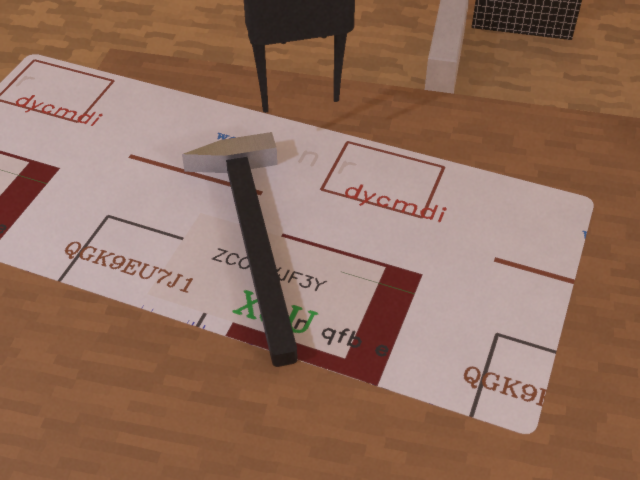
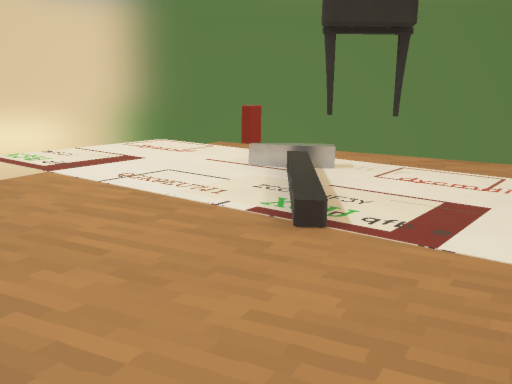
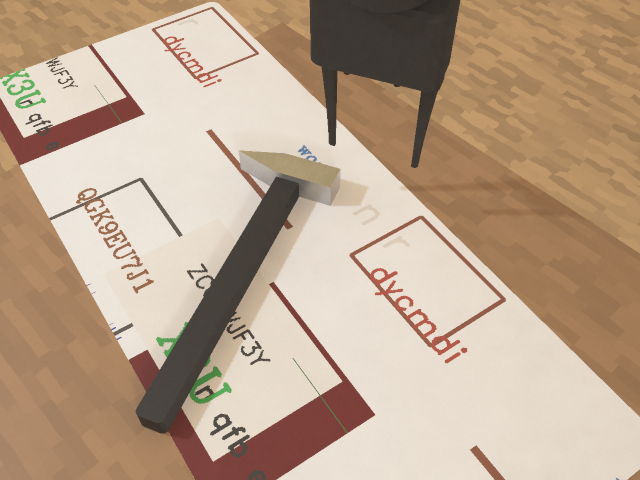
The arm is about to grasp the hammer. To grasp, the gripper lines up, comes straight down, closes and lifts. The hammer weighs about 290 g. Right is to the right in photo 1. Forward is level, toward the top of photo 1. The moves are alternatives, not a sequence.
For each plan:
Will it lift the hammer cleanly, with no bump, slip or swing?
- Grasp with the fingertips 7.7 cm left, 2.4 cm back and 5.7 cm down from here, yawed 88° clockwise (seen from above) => No
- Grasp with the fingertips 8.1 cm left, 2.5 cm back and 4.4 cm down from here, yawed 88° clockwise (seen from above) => Yes
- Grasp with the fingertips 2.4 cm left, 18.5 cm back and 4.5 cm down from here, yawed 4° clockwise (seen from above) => No
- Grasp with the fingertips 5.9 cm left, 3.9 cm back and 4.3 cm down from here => Yes
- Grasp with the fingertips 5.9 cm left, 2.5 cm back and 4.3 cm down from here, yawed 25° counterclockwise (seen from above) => No
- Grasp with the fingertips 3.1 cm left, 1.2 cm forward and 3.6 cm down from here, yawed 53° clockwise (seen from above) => No
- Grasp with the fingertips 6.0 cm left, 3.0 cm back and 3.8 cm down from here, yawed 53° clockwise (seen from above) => Yes
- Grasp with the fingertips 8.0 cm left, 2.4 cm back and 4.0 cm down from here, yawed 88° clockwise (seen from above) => Yes
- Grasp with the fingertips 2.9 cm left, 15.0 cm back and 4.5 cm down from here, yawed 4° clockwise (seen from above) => No
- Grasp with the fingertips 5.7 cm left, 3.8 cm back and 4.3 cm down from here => Yes
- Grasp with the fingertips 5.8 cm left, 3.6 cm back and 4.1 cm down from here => Yes
